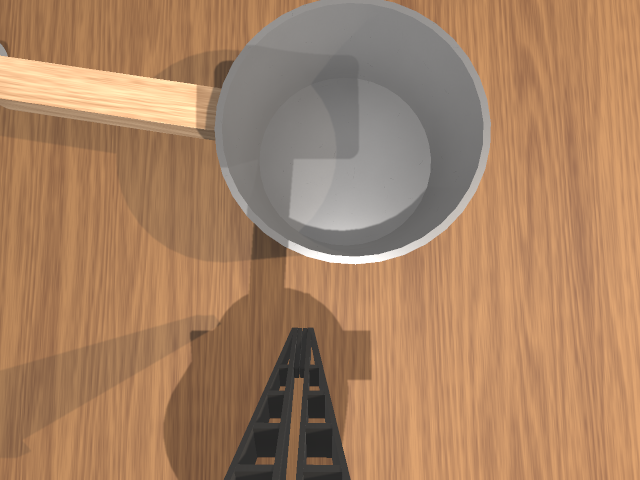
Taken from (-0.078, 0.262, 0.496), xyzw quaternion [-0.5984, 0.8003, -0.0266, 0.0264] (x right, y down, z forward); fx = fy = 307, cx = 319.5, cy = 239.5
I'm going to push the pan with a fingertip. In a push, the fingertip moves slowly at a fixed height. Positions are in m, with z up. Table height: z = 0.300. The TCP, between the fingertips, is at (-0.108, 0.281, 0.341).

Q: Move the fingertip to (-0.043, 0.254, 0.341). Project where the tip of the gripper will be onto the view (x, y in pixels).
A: (319, 192)

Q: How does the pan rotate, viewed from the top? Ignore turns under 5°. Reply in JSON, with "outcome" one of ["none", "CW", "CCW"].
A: {"outcome": "none"}

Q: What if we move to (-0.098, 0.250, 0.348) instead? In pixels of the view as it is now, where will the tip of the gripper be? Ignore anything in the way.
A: (360, 295)

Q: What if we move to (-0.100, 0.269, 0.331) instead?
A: (322, 306)
